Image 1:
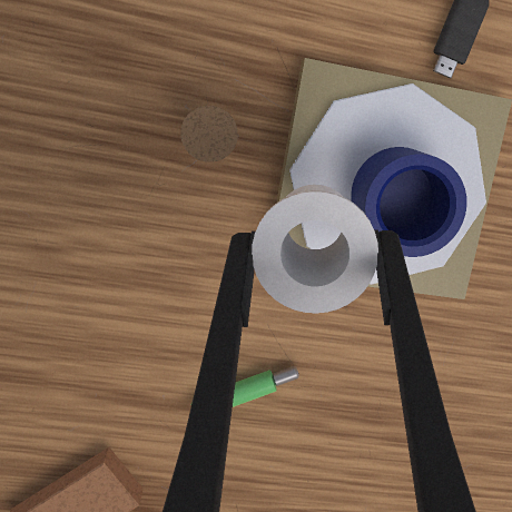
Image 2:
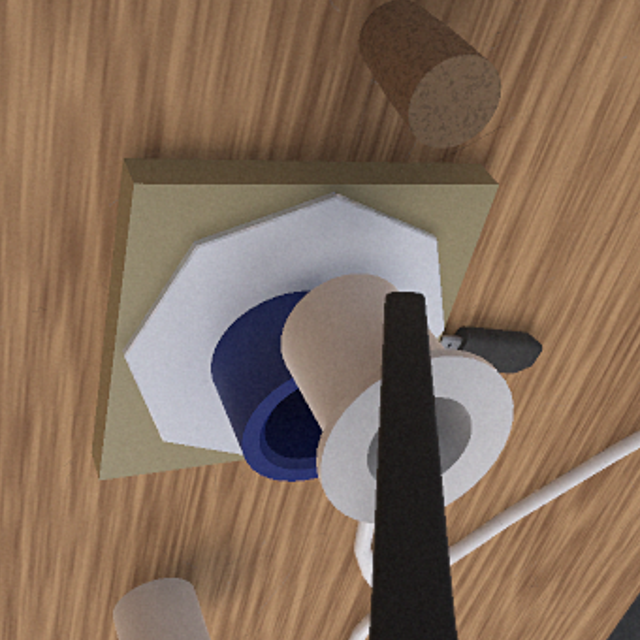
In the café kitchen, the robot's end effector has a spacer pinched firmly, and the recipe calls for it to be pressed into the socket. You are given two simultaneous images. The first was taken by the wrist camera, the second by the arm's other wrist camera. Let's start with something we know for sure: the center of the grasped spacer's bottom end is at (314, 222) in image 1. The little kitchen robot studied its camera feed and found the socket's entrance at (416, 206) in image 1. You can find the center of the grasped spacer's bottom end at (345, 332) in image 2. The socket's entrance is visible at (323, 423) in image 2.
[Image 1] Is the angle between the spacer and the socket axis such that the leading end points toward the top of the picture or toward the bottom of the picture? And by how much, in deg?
1° up
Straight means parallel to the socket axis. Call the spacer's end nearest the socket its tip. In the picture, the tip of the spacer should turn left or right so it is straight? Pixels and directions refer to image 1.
left
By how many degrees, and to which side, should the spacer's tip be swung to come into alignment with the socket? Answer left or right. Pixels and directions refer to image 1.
8 degrees, left
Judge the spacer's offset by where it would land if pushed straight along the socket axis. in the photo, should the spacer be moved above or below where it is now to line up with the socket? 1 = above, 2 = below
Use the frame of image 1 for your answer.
1
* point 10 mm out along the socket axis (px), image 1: (426, 212)
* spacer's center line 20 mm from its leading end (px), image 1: (314, 239)
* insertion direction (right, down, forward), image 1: [-0.14, -0.18, 0.97]
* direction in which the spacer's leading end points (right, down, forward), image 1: [0.00, -0.20, 0.98]
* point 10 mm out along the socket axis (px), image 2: (339, 456)
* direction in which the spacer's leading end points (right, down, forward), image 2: [-0.40, -0.53, 0.75]
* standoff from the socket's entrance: 11.4 mm
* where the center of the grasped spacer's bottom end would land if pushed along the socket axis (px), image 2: (323, 294)
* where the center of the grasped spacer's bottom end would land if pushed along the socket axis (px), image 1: (310, 214)
